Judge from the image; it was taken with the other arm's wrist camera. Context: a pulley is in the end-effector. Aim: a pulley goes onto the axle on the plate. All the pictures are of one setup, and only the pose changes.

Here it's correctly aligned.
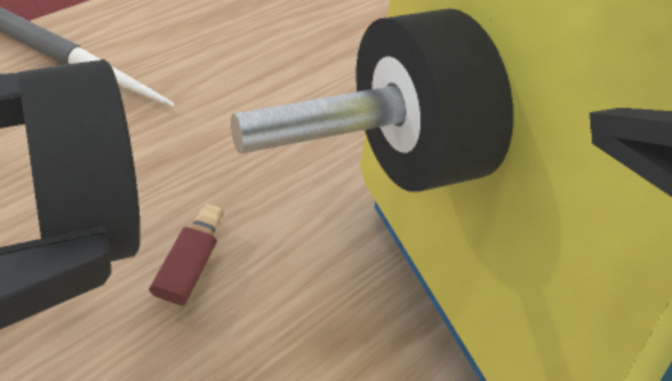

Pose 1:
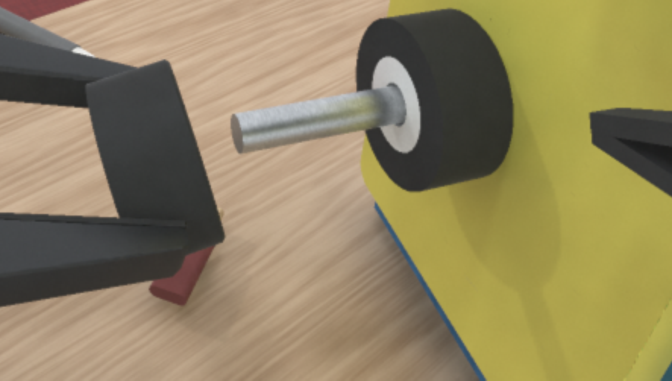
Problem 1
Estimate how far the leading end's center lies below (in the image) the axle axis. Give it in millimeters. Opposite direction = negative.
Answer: 1

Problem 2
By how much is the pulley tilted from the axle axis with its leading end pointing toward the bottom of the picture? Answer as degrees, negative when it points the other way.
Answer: -8

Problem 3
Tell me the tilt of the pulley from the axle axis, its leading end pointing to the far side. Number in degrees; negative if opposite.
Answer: -11

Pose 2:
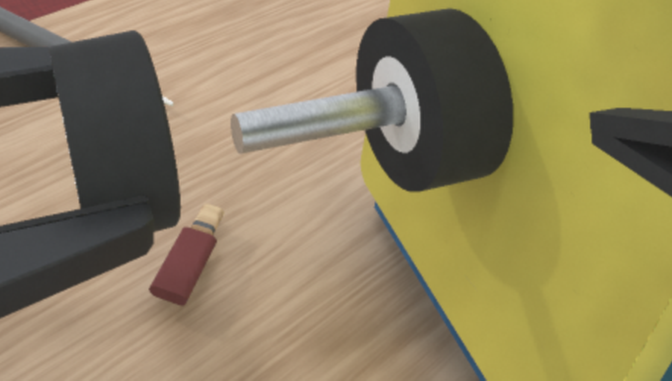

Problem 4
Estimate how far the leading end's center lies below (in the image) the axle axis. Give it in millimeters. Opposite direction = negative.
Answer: -5

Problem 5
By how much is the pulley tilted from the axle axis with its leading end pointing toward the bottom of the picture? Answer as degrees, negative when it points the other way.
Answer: -3

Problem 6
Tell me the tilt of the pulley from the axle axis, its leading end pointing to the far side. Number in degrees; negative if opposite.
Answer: -3

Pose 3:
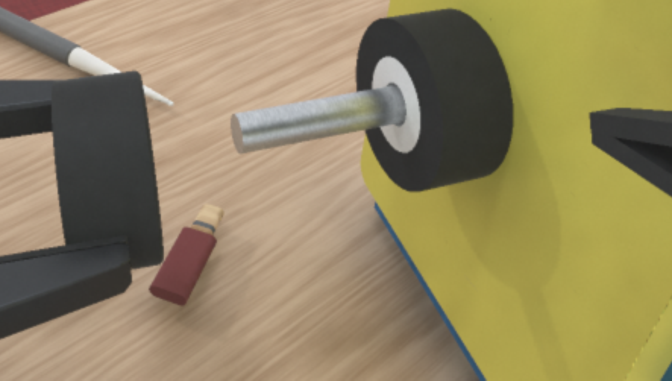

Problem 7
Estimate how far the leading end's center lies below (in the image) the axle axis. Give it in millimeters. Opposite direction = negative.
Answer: 3

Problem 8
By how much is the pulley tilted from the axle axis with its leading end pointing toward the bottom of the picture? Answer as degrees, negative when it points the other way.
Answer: 2

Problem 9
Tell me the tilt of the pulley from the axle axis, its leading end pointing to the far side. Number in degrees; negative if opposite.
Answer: -7

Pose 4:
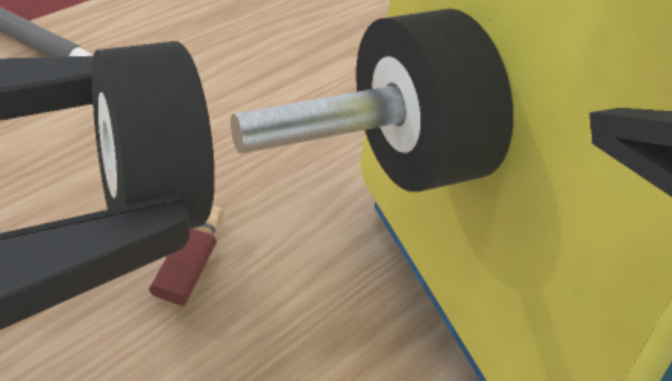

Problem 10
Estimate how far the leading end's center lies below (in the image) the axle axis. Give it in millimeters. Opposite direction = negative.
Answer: -2

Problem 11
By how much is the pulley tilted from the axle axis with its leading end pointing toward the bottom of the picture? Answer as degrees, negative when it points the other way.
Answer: 1

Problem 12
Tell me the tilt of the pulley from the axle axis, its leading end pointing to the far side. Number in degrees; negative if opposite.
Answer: 1

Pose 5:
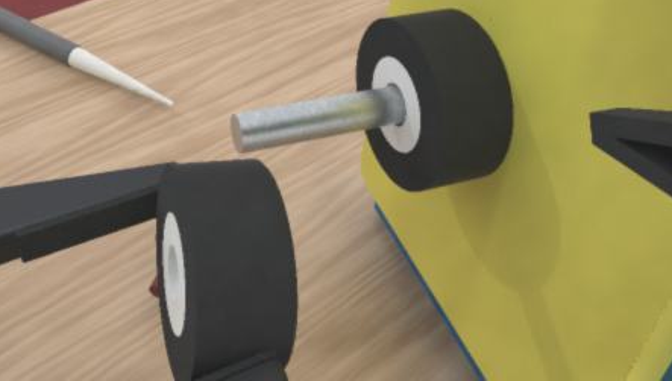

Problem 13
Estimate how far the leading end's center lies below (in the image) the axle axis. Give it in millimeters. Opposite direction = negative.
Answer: 28

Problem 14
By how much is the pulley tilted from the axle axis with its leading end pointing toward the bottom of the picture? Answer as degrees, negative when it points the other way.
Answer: 7

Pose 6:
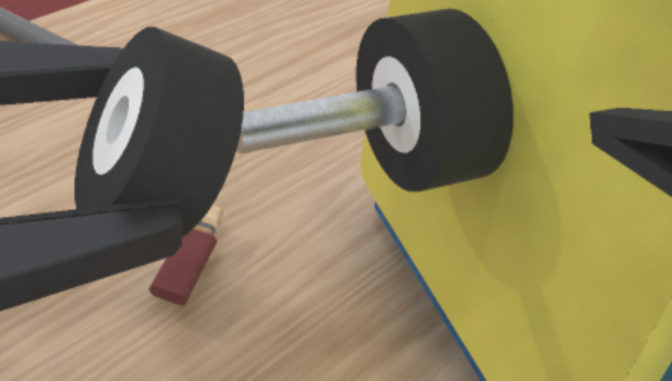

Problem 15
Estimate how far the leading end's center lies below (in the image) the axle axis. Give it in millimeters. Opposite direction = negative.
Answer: 1

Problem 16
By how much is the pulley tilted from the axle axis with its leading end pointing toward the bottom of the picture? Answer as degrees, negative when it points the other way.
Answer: 26

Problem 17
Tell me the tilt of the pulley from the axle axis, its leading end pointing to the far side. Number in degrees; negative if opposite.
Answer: 15

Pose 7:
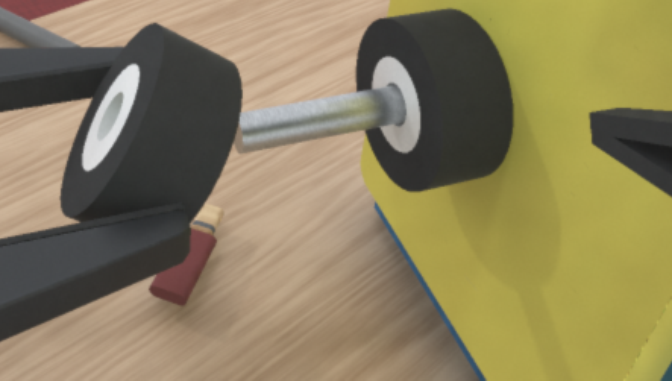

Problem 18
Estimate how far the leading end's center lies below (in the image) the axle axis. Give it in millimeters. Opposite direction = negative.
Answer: 2

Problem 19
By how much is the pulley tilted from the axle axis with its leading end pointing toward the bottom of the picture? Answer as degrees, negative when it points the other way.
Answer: 32

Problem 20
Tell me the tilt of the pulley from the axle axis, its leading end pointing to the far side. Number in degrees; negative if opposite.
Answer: 14
